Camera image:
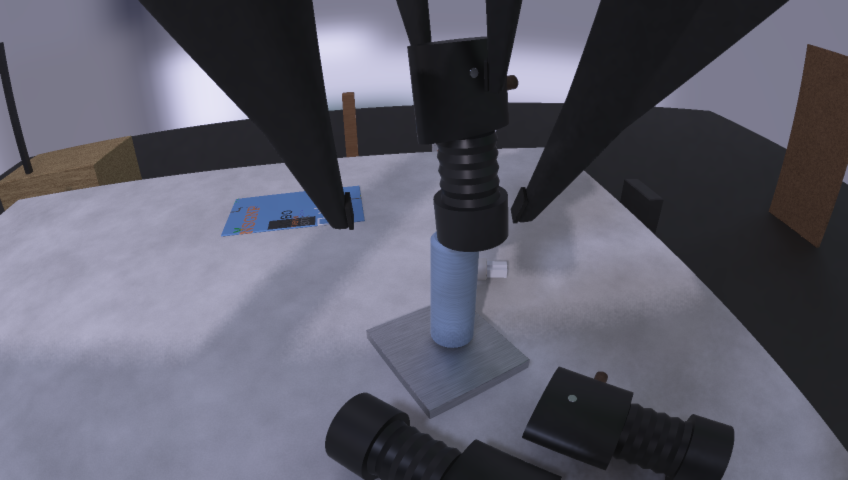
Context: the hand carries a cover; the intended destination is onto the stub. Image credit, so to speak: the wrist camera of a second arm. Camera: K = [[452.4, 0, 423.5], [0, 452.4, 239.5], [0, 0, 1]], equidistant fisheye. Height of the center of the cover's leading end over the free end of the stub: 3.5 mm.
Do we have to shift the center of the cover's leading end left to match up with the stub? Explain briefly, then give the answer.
Lower end at (472, 234), stub at (455, 236)
Gap along the axis ≈ 3.5 mm
Pushed straight on, it lands at (472, 240)
Its miss has a component of 17.5 px right
Scale that way ≈ 1.95 px/mm
Offset = 17.5 / 1.95 = 9.0 mm
Answer: Yes
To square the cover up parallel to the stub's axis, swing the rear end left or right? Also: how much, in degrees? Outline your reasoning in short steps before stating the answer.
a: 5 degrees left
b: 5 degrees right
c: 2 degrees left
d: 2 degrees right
Lower end at (472, 234)
50 mm back along its center line: (466, 138)
If it were straight, that would be at (476, 139)
The difference has a component of 10.2 px left
At about 2.18 px/mm, that's 10.2 / 2.18 = 4.7 mm
Its rear end leans asin(4.7 / 50) = 5° that way, so its lower end points right
Answer: b
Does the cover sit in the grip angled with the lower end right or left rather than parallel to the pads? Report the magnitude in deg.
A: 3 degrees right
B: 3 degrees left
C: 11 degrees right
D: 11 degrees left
C
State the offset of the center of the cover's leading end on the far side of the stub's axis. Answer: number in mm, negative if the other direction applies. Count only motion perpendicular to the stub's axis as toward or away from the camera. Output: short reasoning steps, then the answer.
Lower end at (472, 234), stub at (455, 236)
Gap along the axis ≈ 3.5 mm
Pushed straight on, it lands at (472, 240)
Its miss has a component of 3.5 px towards the camera
Scale that way ≈ 0.98 px/mm
Offset = 3.5 / 0.98 = 3.6 mm
Answer: -3.6
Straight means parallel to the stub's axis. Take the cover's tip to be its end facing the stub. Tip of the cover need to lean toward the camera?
No
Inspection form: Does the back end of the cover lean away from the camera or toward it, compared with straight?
The back end leans 2° away from the camera.
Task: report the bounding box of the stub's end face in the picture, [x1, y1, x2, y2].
[434, 226, 476, 246]
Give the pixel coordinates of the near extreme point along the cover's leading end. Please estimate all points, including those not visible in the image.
(472, 252)
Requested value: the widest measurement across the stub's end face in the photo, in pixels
42 px
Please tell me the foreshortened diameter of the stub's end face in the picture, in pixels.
21 px
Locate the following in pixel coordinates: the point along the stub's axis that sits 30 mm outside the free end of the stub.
(456, 182)
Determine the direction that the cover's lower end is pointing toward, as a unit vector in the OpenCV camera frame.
[0.10, 0.88, 0.47]
